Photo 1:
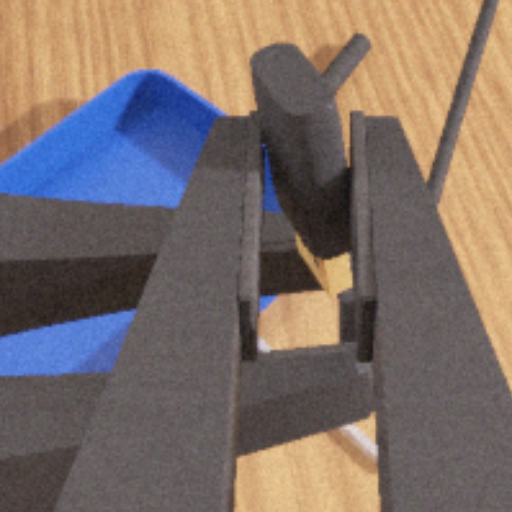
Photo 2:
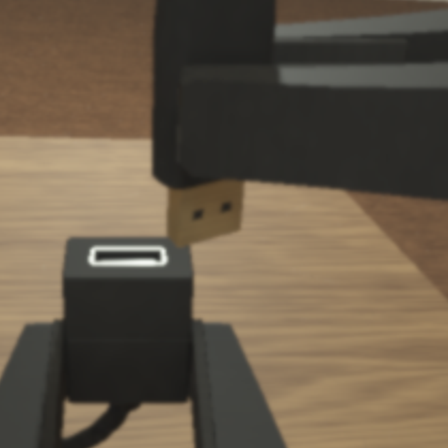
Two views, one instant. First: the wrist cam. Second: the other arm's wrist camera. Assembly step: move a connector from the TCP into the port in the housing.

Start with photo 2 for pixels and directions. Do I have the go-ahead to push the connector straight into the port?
No. Tilt the connector's tail end 6 deg to the far side, pivoting on its leading end. Roll it 26 deg clockwise, as seen from its tail end. Shift the connector 13 mm left and 10 mm to the far side. Then slide it straight in.
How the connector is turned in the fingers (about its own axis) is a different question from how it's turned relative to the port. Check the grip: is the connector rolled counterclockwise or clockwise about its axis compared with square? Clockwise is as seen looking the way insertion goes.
counterclockwise
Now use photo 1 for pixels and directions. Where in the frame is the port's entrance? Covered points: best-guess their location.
(381,249)
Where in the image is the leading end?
(325,268)
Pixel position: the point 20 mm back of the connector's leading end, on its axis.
(310,185)
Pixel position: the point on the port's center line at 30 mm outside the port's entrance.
(384,128)
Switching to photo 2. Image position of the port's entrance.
(127,256)
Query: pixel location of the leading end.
(203,233)
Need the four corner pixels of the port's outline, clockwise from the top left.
(93,249), (162,249), (163,263), (92,263)
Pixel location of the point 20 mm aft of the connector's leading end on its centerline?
(209,124)
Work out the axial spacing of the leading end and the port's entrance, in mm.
10 mm
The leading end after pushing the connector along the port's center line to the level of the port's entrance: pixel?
(201,285)
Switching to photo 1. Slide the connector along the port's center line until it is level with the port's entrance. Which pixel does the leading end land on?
(326,305)
